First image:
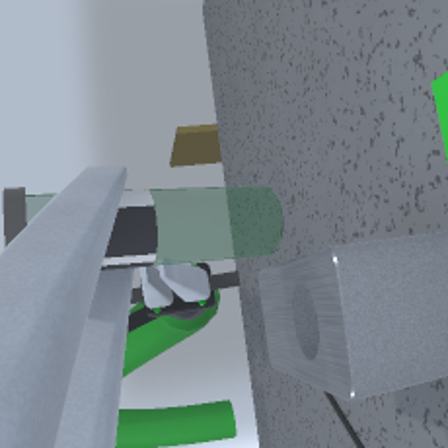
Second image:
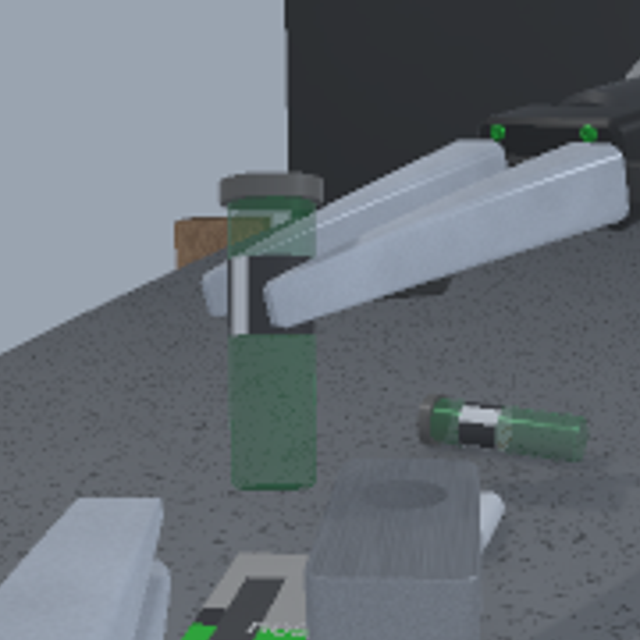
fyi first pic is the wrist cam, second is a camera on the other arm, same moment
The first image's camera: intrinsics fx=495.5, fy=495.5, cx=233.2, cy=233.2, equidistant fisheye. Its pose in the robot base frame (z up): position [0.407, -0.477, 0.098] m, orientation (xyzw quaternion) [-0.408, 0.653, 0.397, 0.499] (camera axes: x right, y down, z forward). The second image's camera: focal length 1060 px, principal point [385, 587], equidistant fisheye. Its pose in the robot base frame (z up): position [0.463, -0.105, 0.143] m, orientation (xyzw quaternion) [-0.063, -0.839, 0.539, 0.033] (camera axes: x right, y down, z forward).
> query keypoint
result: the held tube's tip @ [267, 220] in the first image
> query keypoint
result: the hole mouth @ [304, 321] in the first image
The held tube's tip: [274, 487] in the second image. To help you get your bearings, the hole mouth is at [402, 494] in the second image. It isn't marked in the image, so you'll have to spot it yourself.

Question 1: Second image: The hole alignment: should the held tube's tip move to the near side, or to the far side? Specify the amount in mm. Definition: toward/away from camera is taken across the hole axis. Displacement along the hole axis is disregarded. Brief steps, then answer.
The second image: leading end at [274, 487], hole at [402, 494]
The first image: leading end at [267, 220], hole at [304, 321]
Let g be the gap along the axis, d the offset away from the second image's camera, and s the offset to the right in the second image
s ≈ -31.0 mm
In the second image it looks 2.0 mm out along the axis: 0.94 g + 0.34 d + 0.02 s = 2.0
In the first image it looks 5.8 mm out along the axis: 0.95 g - 0.3 d - 0.01 s = 5.8
Solving: g = 4.4 mm, d = -4.4 mm
Final answer: far side, 4.4 mm

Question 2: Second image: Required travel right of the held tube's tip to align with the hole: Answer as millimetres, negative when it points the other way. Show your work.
Leading end at [274, 487], hole at [402, 494]
Gap along the axis ≈ 4.3 mm
Pushed straight in, it lands at [275, 504]
Its miss has a component of 128.1 px left
Scale that way ≈ 4.13 px/mm
Offset = 128.1 / 4.13 = 31.0 mm
Final answer: +31.0

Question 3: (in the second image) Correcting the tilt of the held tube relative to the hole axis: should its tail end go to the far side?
no
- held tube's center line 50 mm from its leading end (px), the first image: [96, 231]
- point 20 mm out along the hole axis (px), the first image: [234, 332]
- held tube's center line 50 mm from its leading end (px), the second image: [271, 277]
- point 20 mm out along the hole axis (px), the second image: [402, 415]
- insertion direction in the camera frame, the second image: [0.01, 0.91, 0.42]
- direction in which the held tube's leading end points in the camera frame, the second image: [0.01, 0.98, 0.19]
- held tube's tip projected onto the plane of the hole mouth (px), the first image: [281, 219]

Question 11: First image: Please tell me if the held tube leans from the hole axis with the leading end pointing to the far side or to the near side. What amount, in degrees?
far side, 13 degrees

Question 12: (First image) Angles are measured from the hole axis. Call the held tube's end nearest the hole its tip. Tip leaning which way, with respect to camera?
Away from the camera.
